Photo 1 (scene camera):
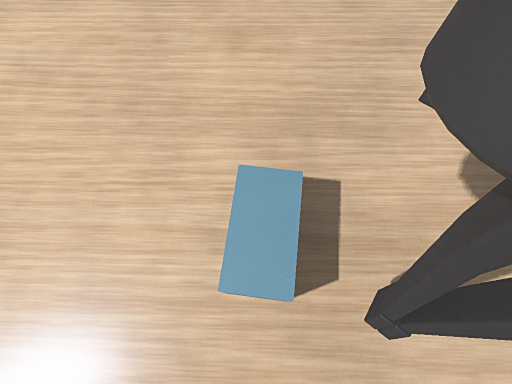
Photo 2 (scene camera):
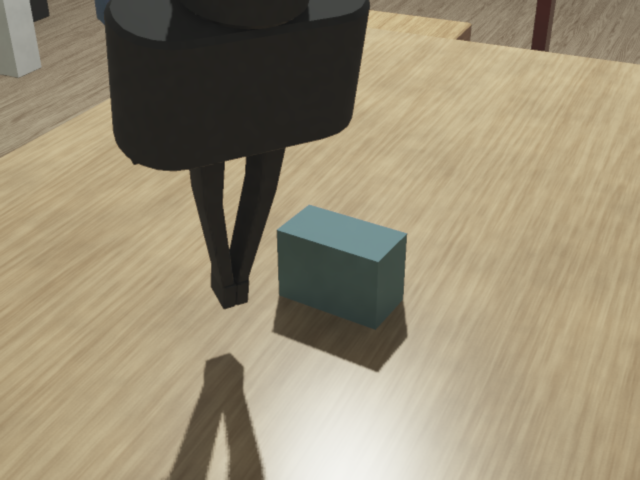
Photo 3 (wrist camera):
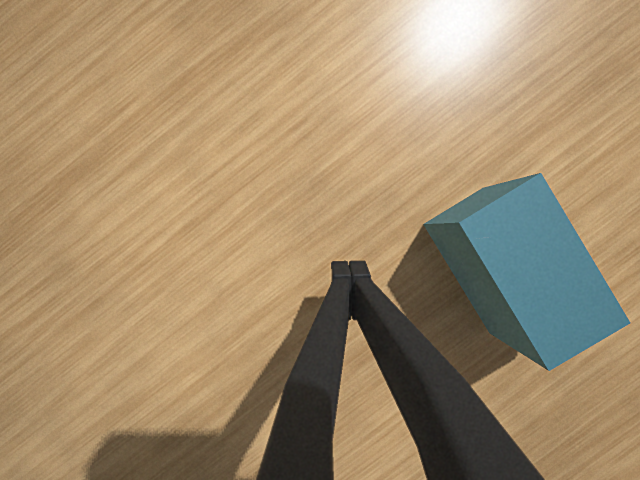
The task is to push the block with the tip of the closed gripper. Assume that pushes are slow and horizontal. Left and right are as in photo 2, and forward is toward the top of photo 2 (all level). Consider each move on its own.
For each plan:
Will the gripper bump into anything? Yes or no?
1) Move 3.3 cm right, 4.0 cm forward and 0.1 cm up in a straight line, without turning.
Yes
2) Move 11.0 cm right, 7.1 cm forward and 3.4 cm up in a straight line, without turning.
Yes
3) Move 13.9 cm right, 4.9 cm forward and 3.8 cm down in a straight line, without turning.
Yes
